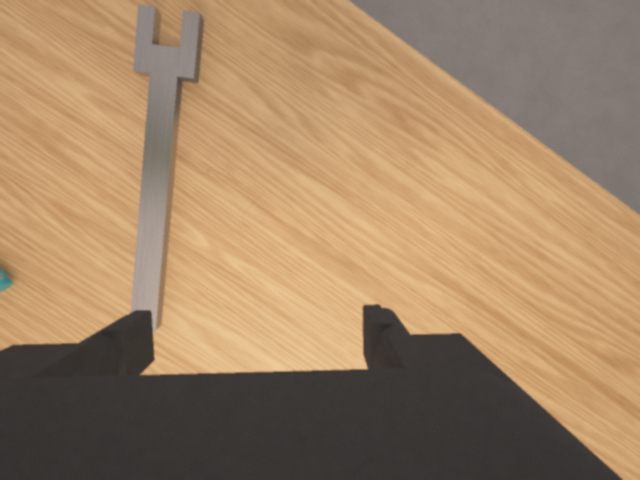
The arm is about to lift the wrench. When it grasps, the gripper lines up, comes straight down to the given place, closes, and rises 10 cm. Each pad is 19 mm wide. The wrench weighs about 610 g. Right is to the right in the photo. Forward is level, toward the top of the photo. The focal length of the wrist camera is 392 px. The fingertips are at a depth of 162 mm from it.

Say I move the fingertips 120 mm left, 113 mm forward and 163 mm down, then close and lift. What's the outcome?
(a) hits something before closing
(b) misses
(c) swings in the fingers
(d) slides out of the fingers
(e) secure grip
e

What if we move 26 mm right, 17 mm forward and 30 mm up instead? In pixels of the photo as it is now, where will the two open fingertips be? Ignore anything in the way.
(193, 316) and (452, 309)

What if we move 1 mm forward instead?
(153, 333) and (362, 328)

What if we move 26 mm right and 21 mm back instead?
(217, 385) and (423, 379)

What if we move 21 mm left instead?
(103, 335) and (312, 330)

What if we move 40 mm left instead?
(55, 336) and (265, 330)

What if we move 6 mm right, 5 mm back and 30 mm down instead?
(191, 323) and (366, 319)

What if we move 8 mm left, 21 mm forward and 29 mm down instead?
(159, 272) and (338, 267)

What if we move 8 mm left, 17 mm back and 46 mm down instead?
(175, 337) and (336, 333)
